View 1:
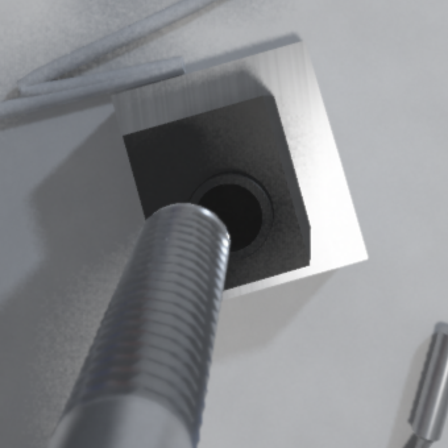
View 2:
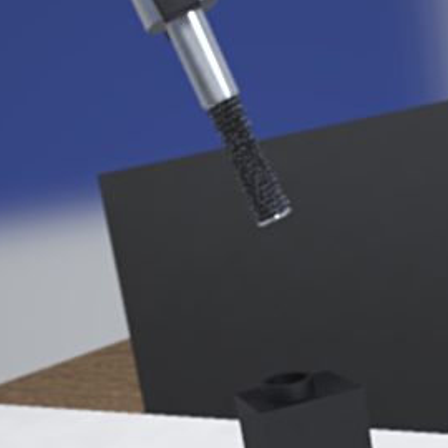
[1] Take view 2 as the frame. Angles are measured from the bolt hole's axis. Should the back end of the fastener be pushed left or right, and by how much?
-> Right, 16°

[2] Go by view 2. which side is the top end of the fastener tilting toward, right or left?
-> left

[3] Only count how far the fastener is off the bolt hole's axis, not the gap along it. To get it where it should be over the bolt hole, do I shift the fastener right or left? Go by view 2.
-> left

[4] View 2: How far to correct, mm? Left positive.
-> 5.8 mm

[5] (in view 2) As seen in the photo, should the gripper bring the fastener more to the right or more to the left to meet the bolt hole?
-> It should bring it more to the left.

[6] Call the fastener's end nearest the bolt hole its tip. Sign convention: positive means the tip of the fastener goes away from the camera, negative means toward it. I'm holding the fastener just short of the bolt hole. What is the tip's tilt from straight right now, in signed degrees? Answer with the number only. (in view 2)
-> 2
